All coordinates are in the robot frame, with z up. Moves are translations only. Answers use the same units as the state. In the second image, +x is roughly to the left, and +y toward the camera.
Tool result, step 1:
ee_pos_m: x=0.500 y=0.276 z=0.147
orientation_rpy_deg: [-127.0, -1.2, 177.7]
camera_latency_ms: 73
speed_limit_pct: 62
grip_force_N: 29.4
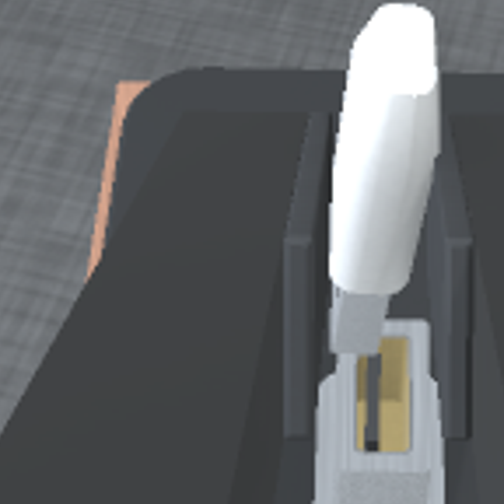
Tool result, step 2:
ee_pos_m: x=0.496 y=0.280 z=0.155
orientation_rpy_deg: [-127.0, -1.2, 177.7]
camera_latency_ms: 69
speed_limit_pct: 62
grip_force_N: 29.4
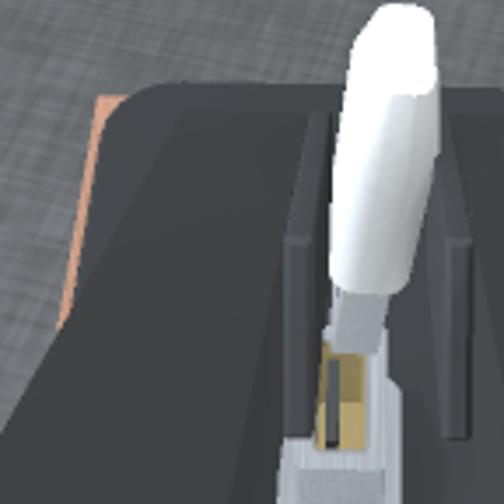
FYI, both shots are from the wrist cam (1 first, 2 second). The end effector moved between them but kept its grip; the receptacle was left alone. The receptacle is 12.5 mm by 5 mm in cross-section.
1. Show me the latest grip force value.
29.4 N
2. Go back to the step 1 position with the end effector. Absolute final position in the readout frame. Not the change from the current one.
x=0.500 y=0.276 z=0.147
